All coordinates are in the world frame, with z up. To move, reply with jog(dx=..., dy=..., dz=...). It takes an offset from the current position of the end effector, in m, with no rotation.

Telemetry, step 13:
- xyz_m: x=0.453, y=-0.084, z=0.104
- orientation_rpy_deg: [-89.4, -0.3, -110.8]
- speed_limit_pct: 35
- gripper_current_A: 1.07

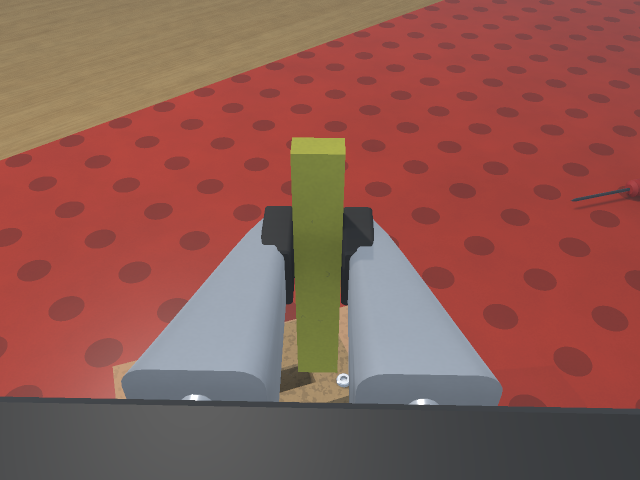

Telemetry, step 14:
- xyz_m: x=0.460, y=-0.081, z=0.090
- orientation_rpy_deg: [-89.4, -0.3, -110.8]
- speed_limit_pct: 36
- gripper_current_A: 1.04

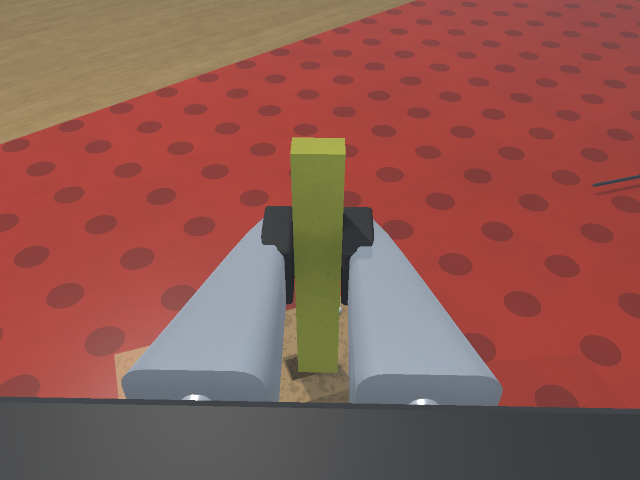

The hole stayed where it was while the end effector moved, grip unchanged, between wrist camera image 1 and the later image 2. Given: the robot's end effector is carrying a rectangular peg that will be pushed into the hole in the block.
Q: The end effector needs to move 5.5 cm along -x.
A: jog(dx=-0.055, dy=0.000, dz=0.000)
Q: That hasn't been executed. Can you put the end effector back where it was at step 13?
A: jog(dx=-0.007, dy=-0.003, dz=0.014)
